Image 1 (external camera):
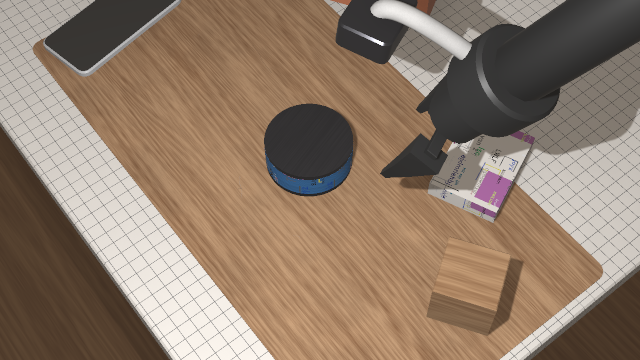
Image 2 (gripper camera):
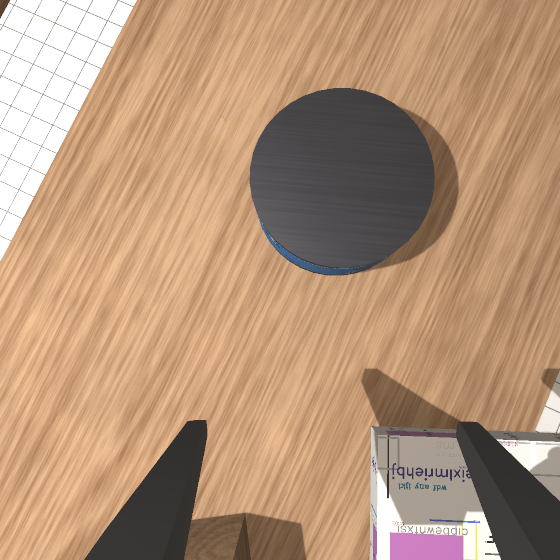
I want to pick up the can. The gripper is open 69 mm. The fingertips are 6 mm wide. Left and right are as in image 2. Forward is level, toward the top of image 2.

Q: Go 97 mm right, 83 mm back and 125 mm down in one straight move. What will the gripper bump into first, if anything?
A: The deck of cards
